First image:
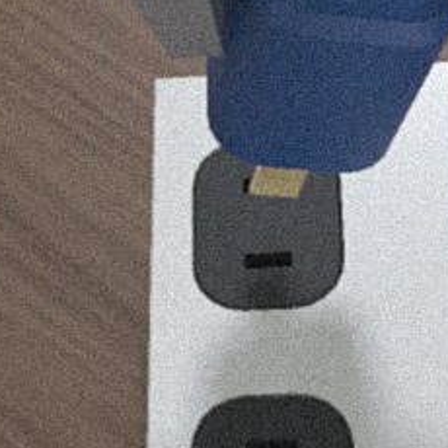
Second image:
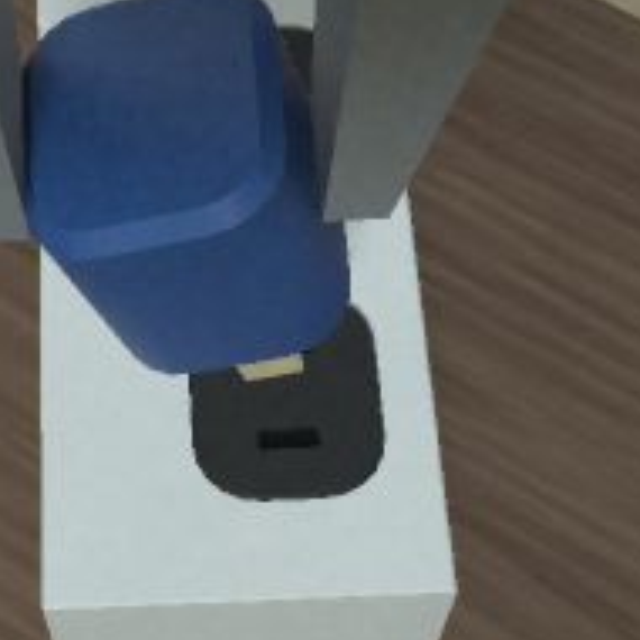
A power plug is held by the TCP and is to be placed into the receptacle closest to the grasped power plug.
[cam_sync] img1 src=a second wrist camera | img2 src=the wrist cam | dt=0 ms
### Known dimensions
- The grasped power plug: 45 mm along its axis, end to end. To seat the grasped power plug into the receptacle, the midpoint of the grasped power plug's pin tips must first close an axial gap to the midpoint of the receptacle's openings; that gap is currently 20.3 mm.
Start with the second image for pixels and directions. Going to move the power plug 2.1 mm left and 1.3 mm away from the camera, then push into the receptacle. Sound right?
No. That move goes the wrong way. Tilt the power plug's upper end 15 degrees right and 6 degrees away from the camera, pivoting on its tip. Shift the power plug 2.1 mm right and 1.3 mm away from the camera. Then push it straight in.
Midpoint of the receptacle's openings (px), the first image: [267, 221]
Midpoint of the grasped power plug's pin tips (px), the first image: [271, 152]
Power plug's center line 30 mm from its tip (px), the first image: [322, 21]
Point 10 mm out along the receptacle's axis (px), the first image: [261, 192]
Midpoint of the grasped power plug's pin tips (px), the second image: [270, 318]
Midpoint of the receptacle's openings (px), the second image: [284, 391]
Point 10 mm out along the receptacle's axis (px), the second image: [287, 352]
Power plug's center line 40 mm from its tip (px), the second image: [159, 136]
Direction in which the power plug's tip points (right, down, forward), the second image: [0.36, 0.34, 0.87]
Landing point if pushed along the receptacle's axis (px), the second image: [266, 400]
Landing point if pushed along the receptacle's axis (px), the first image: [281, 214]
